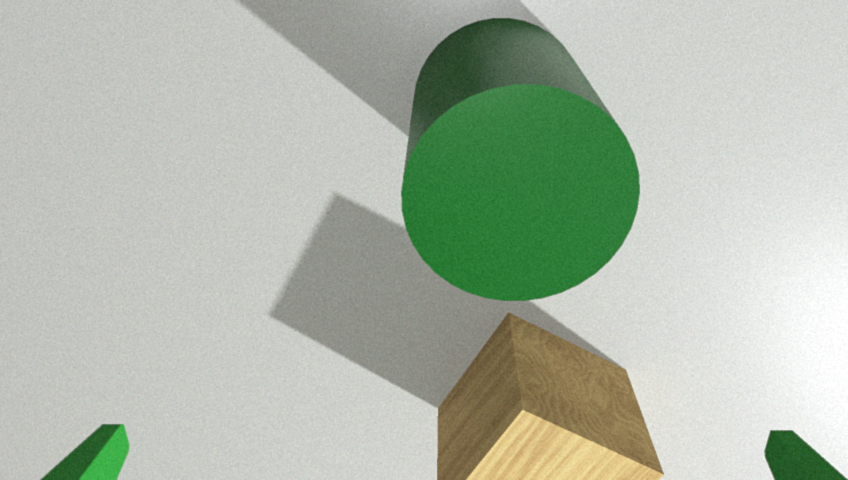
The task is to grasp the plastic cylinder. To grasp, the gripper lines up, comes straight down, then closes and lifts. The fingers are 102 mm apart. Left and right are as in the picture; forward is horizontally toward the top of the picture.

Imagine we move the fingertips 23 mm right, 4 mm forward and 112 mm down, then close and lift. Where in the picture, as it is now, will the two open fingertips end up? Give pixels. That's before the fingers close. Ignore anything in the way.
[348, 158] and [694, 158]

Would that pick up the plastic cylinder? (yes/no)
yes
